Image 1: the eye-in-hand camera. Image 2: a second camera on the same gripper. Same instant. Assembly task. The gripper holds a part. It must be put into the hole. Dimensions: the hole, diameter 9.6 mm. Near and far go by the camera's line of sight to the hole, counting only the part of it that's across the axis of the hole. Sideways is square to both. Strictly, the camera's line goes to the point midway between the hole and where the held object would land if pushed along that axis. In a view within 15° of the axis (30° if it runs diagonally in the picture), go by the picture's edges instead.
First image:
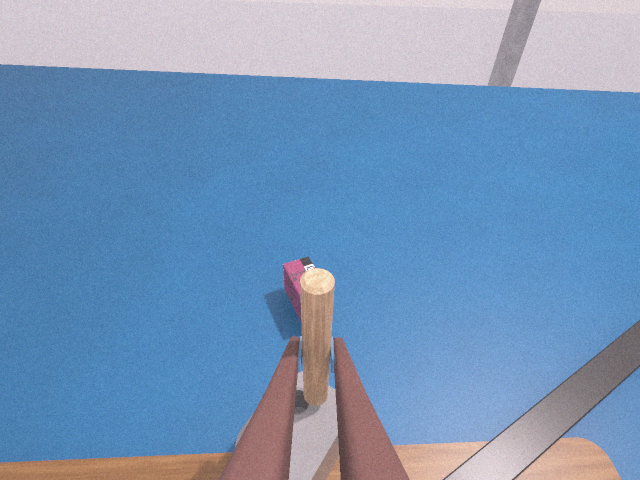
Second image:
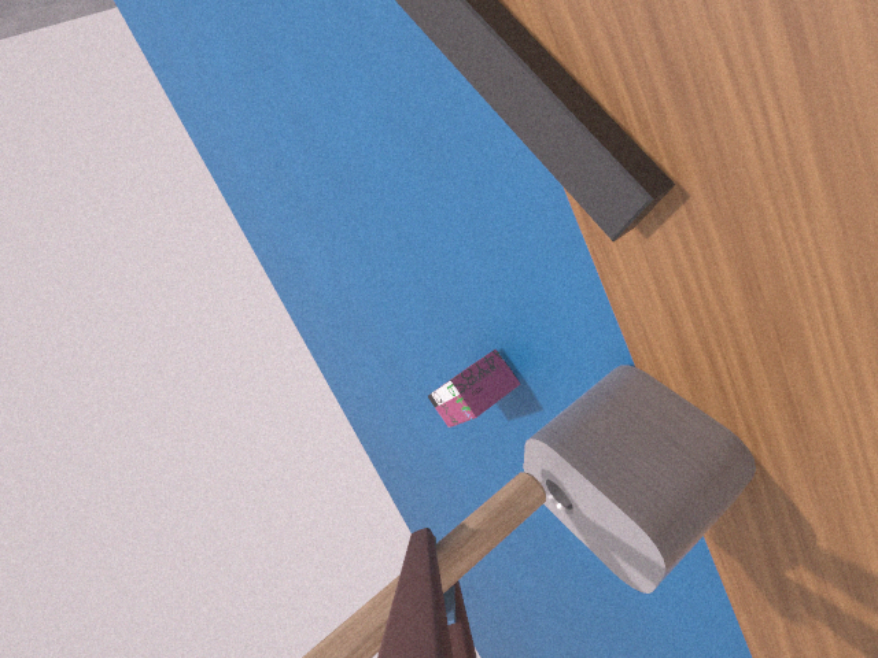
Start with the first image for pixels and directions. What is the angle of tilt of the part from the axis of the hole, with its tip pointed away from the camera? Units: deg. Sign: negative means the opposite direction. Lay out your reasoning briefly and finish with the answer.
Tip at (315, 395)
50 mm back along its center line: (316, 320)
If it were straight, that would be at (316, 319)
The difference has a component of 0.2 px towards the camera
At about 2.75 px/mm, that's 0.2 / 2.75 = 0.1 mm
Its back end leans asin(0.1 / 50) = 0° that way
Answer: 0
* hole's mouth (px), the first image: (297, 400)
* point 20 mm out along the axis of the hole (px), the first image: (295, 375)
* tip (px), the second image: (535, 484)
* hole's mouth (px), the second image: (557, 496)
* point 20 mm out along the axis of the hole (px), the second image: (501, 546)
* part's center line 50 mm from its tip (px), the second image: (376, 623)
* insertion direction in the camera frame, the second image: [0.78, -0.51, 0.37]
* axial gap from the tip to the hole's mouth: 4.2 mm
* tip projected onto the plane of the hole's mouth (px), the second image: (546, 474)
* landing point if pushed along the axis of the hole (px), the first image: (315, 400)
